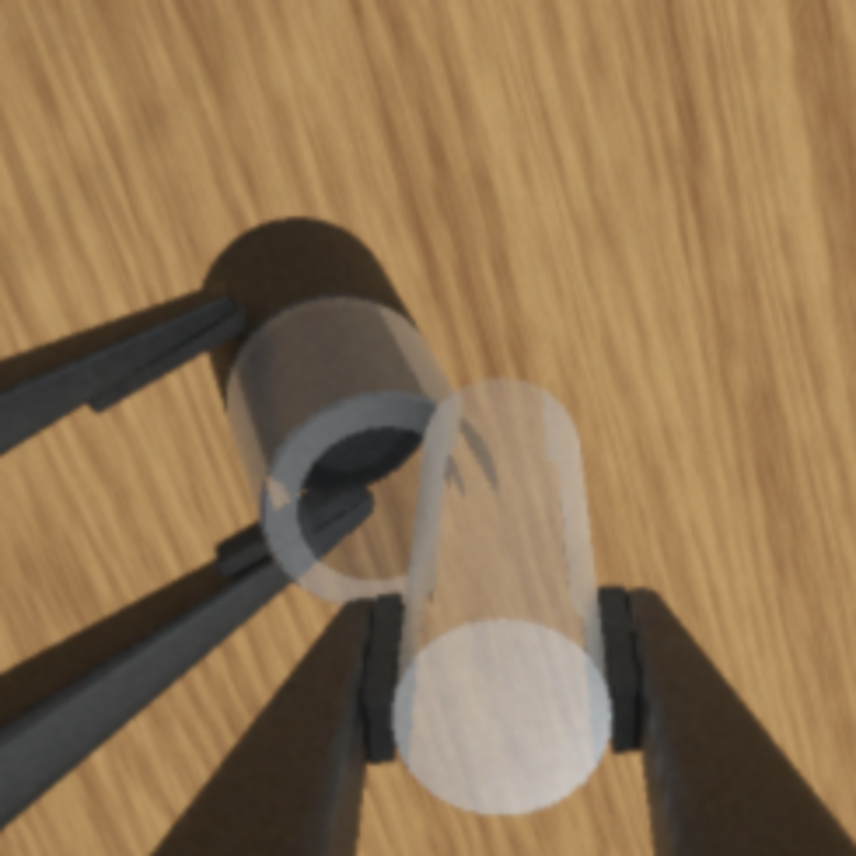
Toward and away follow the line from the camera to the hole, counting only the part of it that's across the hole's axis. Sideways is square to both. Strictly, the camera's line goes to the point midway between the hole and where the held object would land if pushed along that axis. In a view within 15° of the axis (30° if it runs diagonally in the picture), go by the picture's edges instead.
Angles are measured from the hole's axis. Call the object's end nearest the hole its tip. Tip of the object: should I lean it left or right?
Left.
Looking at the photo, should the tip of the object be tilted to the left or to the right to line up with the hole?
To the left.
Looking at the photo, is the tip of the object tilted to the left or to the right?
To the right.
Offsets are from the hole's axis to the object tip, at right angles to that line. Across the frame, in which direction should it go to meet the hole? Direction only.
left
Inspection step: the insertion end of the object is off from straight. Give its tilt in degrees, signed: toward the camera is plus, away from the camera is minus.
-10°
